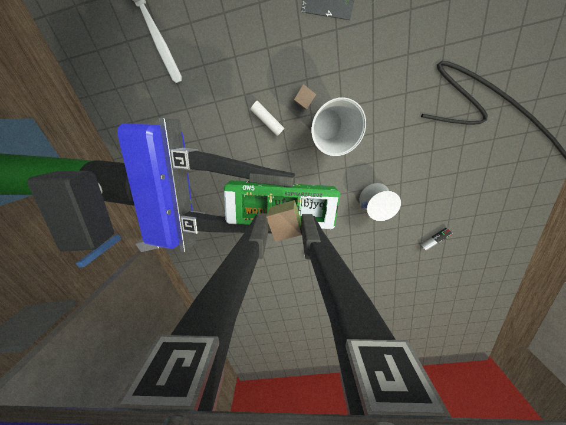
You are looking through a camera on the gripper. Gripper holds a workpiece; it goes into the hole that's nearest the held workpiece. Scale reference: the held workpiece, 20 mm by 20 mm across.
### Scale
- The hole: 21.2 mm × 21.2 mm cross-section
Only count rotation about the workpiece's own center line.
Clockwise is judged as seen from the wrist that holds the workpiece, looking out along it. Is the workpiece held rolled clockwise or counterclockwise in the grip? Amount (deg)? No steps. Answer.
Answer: Counterclockwise, 18°
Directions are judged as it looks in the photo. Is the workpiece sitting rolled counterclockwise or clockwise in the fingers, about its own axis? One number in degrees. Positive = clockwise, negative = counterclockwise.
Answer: -18
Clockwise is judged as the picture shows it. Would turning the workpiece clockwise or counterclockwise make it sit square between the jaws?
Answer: Clockwise
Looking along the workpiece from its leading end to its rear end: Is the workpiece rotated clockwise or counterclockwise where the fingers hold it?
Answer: Clockwise
